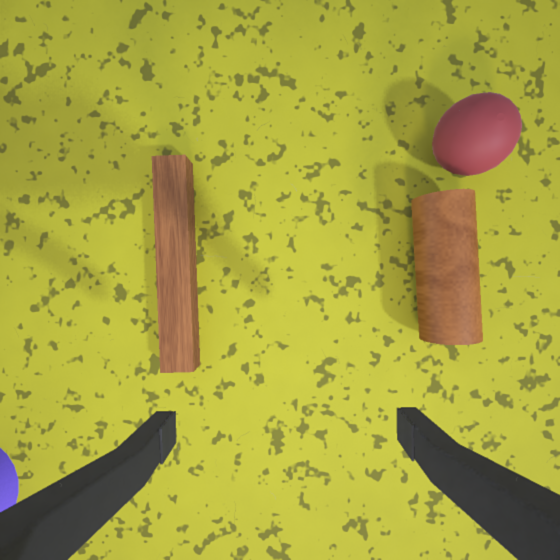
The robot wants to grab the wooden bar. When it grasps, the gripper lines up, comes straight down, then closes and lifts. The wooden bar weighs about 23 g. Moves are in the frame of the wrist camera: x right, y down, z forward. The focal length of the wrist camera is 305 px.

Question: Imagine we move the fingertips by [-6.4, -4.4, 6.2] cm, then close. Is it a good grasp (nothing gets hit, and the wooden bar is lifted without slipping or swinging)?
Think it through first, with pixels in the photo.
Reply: Open fingertips: [106, 306] and [252, 303]
Their height above the table: 1.0 cm
Way in: clear.
The fingers overlap it by 0.5 cm from their tips.
Width at the pads: 1.9 cm
Once gripped, the pads press on it head-on.
Weight: about 23 g
Center of mass: [177, 265], 2.5 cm horizontally from the middle of where it's gripped
The pads can hold that.
Answer: Yes.
